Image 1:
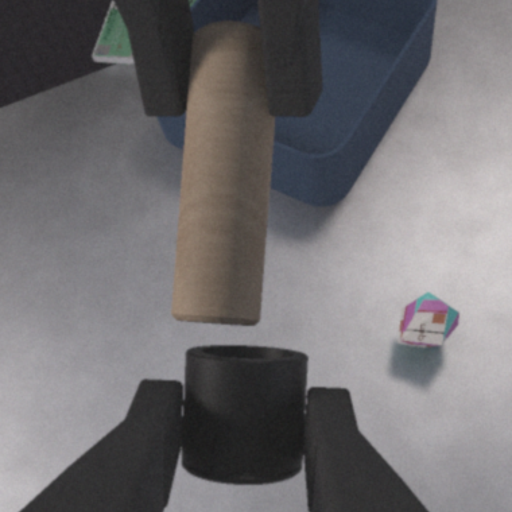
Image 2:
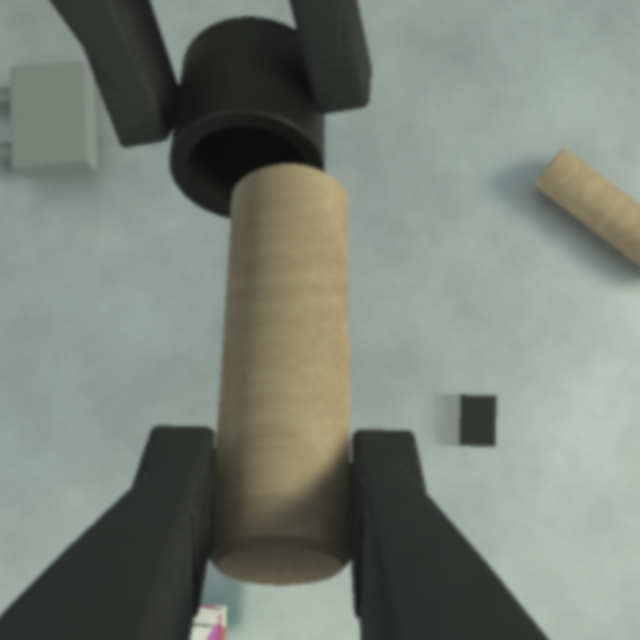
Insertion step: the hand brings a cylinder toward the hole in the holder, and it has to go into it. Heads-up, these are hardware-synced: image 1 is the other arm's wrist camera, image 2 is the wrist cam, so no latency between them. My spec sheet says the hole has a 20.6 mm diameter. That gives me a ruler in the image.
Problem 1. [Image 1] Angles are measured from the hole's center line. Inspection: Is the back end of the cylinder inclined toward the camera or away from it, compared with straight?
The back end is inclined 6° away from the camera.
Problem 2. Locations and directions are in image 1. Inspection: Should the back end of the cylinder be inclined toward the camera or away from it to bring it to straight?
The back end should be inclined 6° toward the camera.
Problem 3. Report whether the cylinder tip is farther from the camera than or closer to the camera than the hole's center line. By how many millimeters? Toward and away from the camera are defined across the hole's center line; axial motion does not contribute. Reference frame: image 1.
2.3 mm farther
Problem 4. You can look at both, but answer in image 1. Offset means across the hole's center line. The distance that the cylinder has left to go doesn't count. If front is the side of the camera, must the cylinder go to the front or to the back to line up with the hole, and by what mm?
To the front, 2.3 mm.
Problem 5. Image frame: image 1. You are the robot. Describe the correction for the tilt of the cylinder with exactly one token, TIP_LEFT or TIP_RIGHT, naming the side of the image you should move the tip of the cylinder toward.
TIP_RIGHT
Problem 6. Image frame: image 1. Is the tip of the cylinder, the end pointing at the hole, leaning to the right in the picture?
No
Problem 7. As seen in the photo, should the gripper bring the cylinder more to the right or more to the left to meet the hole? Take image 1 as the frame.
It should bring it more to the right.
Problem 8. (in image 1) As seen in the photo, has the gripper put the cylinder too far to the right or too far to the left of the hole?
It has put it too far to the left.
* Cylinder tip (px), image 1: (215, 323)
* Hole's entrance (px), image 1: (247, 352)
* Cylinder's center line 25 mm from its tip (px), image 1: (223, 211)
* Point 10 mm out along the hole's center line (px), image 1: (249, 306)
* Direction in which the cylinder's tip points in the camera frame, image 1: [-0.07, 1.00, -0.04]
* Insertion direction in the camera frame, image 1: [-0.05, 1.00, 0.07]
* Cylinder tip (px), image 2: (290, 196)
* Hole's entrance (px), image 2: (247, 170)
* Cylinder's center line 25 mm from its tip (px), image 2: (286, 323)
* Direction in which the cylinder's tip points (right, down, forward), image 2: [-0.01, -0.86, 0.52]
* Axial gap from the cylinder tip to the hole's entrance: 5.9 mm
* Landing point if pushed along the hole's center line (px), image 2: (291, 171)
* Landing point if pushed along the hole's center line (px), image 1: (214, 349)
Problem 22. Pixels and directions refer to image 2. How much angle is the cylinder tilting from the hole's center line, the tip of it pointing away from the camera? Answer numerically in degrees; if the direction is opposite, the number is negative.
-6
